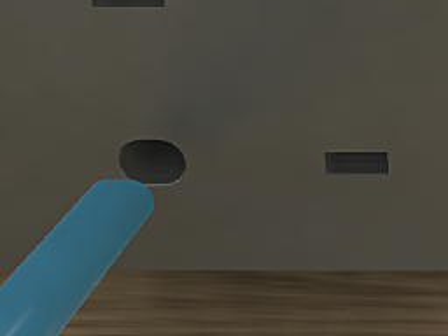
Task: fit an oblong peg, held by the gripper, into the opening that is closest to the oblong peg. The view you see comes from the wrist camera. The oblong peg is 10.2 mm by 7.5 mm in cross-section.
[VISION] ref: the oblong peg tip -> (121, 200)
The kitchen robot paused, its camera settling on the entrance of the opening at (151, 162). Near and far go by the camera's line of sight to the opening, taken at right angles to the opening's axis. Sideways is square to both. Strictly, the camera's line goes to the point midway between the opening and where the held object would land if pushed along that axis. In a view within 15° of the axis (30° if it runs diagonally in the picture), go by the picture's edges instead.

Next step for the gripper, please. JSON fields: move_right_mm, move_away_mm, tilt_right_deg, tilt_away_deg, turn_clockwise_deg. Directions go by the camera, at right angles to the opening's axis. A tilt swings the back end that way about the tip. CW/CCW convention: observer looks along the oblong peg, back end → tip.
{"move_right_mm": -0.1, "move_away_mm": 0.1, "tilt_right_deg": 0, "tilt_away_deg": 0, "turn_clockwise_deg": 0}
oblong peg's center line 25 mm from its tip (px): (23, 317)
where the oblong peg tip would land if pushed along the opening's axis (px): (152, 162)
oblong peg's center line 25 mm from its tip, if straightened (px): (23, 317)
